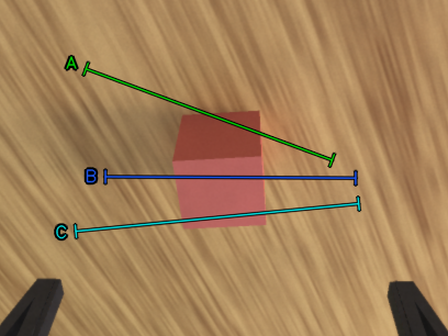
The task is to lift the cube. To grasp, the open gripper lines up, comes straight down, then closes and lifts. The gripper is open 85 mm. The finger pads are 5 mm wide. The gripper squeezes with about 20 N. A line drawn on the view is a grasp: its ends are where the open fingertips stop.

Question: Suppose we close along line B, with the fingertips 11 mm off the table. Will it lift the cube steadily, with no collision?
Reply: Yes.
